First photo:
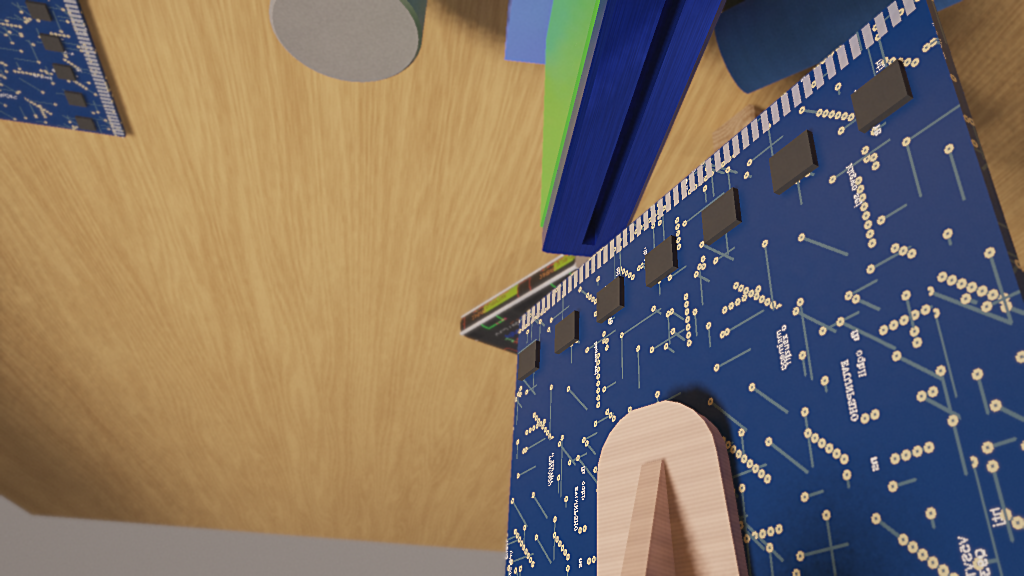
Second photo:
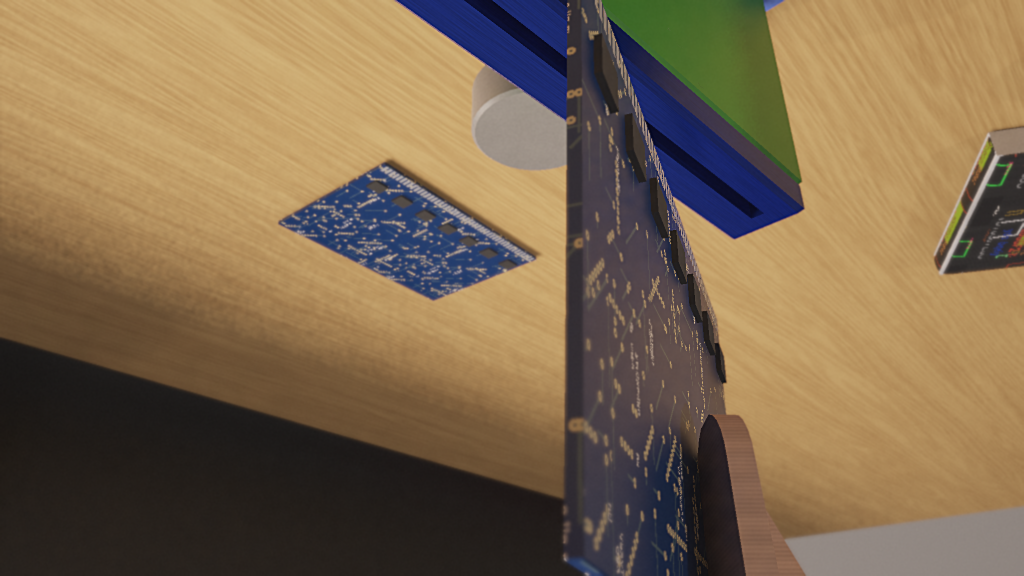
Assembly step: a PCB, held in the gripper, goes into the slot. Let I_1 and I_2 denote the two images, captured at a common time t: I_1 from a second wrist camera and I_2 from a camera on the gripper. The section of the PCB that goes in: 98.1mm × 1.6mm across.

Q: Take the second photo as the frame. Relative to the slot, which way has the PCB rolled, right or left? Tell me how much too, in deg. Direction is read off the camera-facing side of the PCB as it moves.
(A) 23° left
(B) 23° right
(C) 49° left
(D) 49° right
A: B
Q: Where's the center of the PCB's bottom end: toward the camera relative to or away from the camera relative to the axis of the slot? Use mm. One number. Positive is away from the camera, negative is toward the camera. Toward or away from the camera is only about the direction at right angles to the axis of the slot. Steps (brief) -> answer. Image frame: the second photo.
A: The second photo: leading end at (664, 188), slot at (614, 105)
The first photo: leading end at (667, 196), slot at (642, 93)
Let g be the gap along the axis, d the offset away from the second photo's camera, and s the offset to the right in the second photo
s ≈ 6.9 mm
In the second photo it looks 14.1 mm out along the axis: 0.77 g + 0.64 d - 0.02 s = 14.1
In the first photo it looks 3.3 mm across the axis (right is positive): -0.74 d + 0.67 s = 3.3
Solving: g = 17.0 mm, d = 1.8 mm
Final answer: 1.8
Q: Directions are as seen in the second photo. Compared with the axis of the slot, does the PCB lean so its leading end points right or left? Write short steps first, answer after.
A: Leading end at (664, 188)
50 mm back along its center line: (684, 493)
If it were straight, that would be at (701, 495)
The difference has a component of 16.4 px left
At about 7.62 px/mm, that's 16.4 / 7.62 = 2.2 mm
Its back end leans asin(2.2 / 50) = 3° that way, so its leading end points right
Final answer: right
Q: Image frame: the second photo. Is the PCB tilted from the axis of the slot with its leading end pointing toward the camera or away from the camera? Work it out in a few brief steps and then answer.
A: Leading end at (664, 188)
50 mm back along its center line: (684, 493)
If it were straight, that would be at (701, 495)
The difference has a component of 3.2 px toward the camera
At about 1.74 px/mm, that's 3.2 / 1.74 = 1.8 mm
Its back end leans asin(1.8 / 50) = 2° that way, so its leading end points away from the camera
Final answer: away
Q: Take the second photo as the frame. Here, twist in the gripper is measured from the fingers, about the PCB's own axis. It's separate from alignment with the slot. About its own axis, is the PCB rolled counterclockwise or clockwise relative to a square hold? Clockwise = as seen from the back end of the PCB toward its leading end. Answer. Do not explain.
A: counterclockwise
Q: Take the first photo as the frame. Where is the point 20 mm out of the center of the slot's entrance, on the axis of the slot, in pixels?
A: (646, 189)
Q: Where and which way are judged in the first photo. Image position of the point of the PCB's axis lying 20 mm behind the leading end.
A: (673, 300)
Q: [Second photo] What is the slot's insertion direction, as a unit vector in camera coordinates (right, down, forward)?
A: [-0.01, -0.89, 0.46]
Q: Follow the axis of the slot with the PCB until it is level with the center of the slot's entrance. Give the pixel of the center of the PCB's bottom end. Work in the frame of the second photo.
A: (654, 106)
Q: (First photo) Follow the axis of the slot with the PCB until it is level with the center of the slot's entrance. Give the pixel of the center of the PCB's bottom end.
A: (662, 115)
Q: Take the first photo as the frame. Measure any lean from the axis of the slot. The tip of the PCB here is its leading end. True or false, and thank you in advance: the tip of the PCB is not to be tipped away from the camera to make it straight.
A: True
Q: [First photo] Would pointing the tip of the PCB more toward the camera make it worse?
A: No
